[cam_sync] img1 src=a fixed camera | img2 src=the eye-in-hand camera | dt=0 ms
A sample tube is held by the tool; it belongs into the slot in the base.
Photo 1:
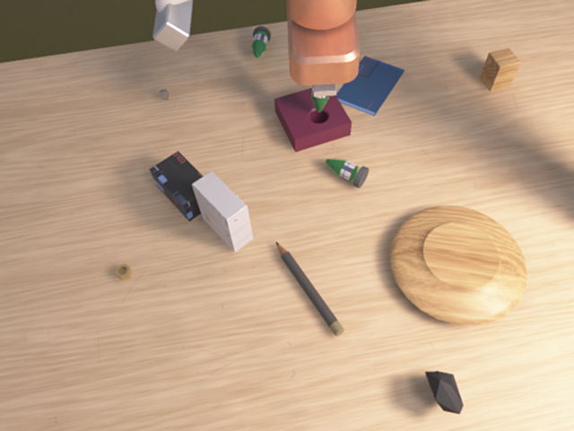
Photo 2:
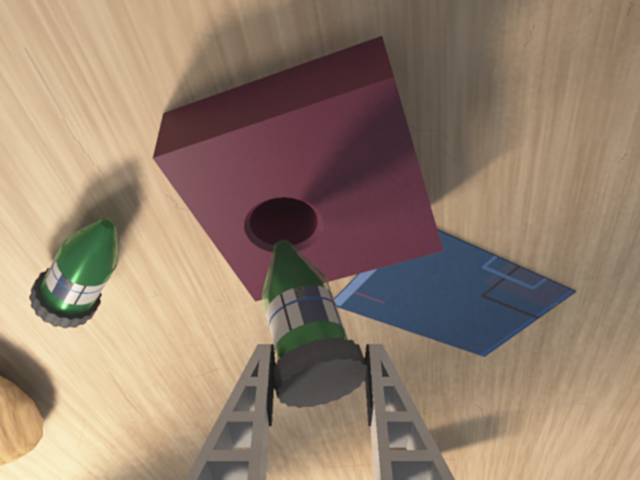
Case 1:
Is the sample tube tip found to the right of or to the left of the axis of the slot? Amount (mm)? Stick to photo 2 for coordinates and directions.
Left, 0.6 mm

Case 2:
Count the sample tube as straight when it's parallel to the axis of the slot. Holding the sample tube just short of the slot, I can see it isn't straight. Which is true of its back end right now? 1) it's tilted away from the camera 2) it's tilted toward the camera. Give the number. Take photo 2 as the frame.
1

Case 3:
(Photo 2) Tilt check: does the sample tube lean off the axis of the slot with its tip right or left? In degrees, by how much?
Left, 12°
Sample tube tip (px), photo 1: [318, 111]
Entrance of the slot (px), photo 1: [318, 115]
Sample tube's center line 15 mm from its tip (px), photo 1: [319, 98]
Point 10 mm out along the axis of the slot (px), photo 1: [318, 109]
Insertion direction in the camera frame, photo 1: [0.03, 0.54, 0.84]
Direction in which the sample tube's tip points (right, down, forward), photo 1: [-0.03, 0.70, 0.72]
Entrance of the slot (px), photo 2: [283, 226]
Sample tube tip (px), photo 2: [282, 245]
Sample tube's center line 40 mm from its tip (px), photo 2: [318, 368]
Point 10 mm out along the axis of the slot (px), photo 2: [284, 251]
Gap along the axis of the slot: 7.6 mm
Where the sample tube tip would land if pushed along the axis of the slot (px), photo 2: [281, 226]
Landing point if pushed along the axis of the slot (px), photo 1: [318, 116]
